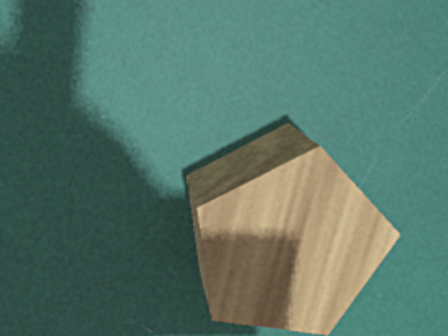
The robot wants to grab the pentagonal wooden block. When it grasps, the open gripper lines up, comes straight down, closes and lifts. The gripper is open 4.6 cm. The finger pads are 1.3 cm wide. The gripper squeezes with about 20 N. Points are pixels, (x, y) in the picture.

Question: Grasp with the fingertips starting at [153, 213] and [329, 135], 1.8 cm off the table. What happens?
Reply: It's held firmly, and lifts cleanly.
